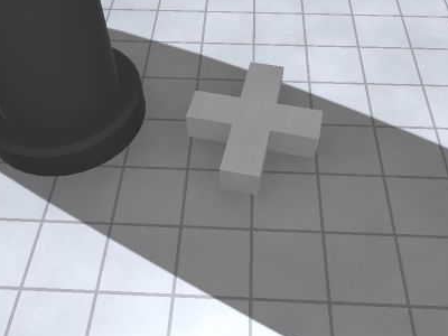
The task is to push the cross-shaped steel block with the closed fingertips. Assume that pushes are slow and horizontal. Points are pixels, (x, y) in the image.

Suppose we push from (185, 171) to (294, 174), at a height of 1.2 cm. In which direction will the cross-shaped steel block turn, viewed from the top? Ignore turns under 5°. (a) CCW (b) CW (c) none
a
